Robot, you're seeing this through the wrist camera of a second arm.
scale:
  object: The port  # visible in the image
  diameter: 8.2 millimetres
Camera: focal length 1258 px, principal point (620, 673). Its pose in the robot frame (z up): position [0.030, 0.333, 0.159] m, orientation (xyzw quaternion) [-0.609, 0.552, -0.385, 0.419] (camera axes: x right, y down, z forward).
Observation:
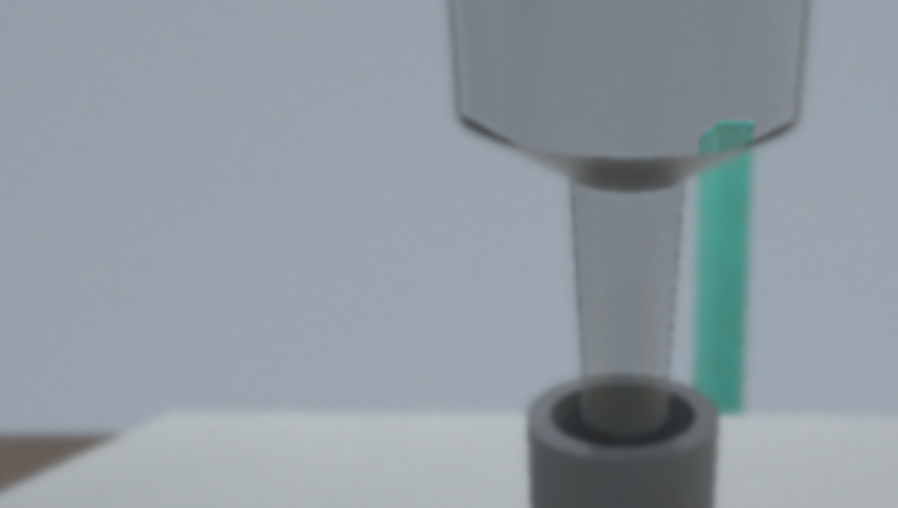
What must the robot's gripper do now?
Shift the held syringe 1.1 mm to the far side. Then push it straight in.
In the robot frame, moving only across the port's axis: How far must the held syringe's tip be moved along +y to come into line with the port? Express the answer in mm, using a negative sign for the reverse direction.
0.2
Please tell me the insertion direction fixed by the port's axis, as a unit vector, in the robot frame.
[0.29, 0.03, -0.96]
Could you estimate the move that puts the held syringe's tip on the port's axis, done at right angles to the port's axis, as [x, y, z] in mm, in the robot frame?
[1.0, 0.2, 0.3]
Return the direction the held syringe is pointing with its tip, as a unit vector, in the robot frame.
[0.29, 0.03, -0.96]
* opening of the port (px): (622, 414)
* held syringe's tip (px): (625, 415)
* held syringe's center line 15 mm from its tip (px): (628, 129)
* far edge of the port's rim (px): (623, 383)
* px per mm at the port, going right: 17.8
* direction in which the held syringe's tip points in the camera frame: [-0.01, 0.79, 0.61]
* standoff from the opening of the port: 0.4 mm
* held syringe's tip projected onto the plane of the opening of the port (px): (625, 422)
